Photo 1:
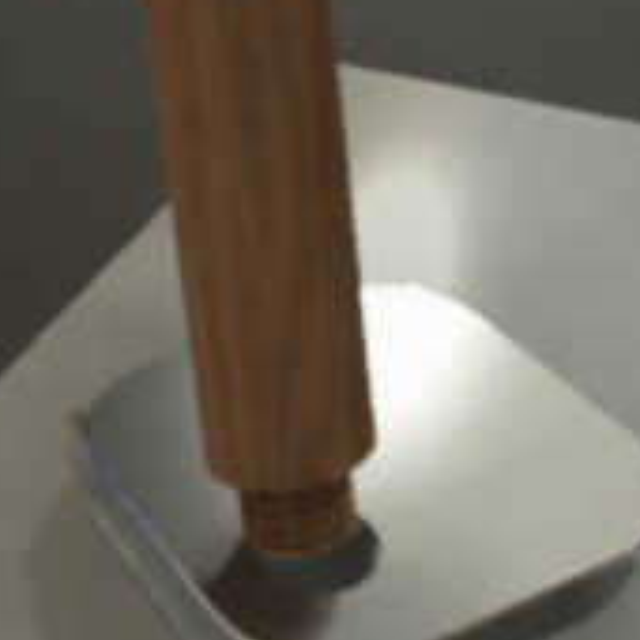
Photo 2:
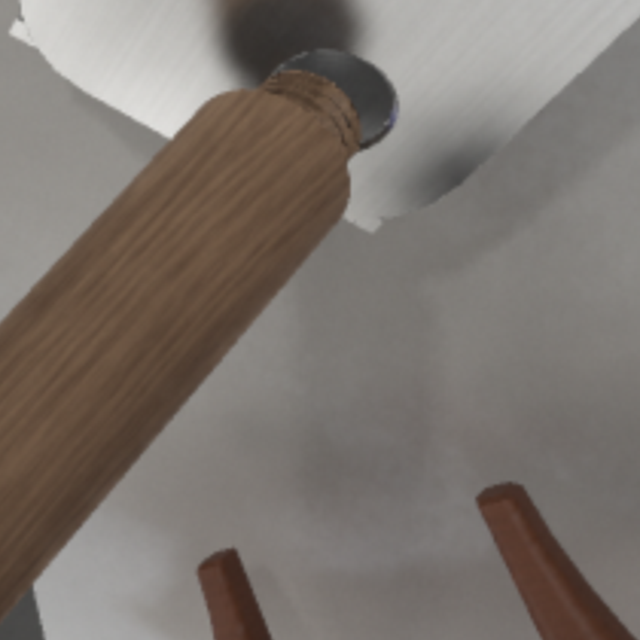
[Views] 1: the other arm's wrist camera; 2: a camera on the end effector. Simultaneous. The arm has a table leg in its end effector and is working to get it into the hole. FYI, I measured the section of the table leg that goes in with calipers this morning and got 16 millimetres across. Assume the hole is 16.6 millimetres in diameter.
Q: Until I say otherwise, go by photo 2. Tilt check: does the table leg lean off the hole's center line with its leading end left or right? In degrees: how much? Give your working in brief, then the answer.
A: Leading end at (307, 118)
50 mm back along its center line: (117, 332)
If it were straight, that would be at (259, 405)
The difference has a component of 152.5 px left
At about 9.8 px/mm, that's 152.5 / 9.8 = 15.6 mm
Its tail end leans asin(15.6 / 50) = 18° that way, so its leading end points right
So: 18° right
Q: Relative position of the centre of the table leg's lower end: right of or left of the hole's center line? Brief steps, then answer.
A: Leading end at (307, 118), hole at (329, 104)
Gap along the axis ≈ 2.7 mm
Pushed straight in, it lands at (309, 107)
Its miss has a component of 19.7 px left
Scale that way ≈ 7.5 px/mm
Offset = 19.7 / 7.5 = 2.6 mm
So: left
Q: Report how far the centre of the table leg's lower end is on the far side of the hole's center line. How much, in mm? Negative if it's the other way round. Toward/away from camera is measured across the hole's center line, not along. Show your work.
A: Photo 2: leading end at (307, 118), hole at (329, 104)
Photo 1: leading end at (299, 529), hole at (316, 544)
Let g be the gap along the axis, d the offset away from photo 2's camera, and s the offset to the right in photo 2
s ≈ -2.6 mm
In photo 2 it looks 2.4 mm out along the axis: 0.58 g + 0.81 d + 0.01 s = 2.4
In photo 1 it looks 1.7 mm out along the axis: 0.69 g - 0.69 d - 0.24 s = 1.7
Solving: g = 2.7 mm, d = 1.1 mm
So: 1.1
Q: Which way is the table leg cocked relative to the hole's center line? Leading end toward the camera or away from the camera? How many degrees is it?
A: 4° away
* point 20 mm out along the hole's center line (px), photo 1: (343, 439)
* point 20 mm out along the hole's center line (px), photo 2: (316, 196)
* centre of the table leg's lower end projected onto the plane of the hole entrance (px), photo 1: (296, 541)
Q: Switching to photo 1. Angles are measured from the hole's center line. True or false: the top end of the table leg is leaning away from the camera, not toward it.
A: True
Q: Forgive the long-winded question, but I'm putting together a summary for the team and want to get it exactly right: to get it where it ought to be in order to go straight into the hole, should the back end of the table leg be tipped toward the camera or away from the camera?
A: Toward
